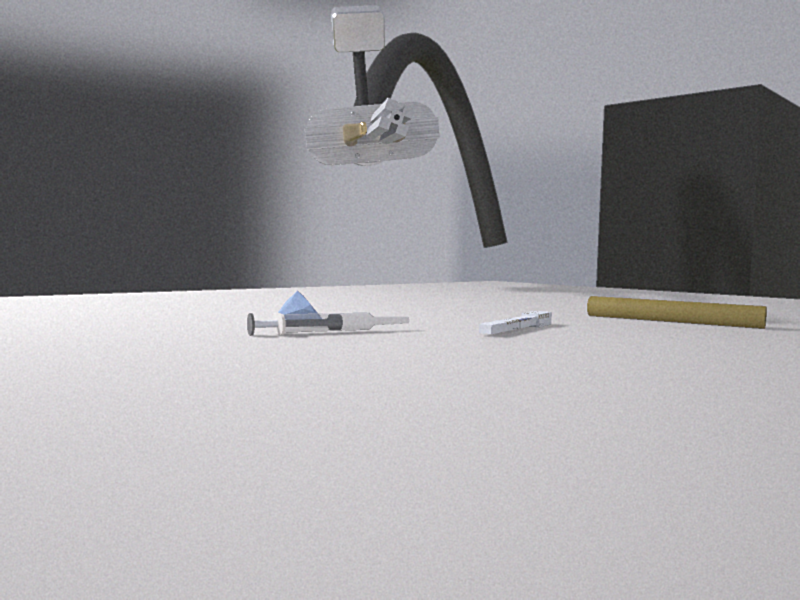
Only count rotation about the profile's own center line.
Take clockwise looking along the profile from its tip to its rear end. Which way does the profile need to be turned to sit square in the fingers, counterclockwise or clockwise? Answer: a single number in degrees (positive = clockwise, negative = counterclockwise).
-25

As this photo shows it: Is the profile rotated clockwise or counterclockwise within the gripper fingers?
clockwise

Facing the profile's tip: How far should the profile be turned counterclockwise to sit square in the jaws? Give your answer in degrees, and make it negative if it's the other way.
25

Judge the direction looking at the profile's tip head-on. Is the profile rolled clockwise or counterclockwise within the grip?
clockwise
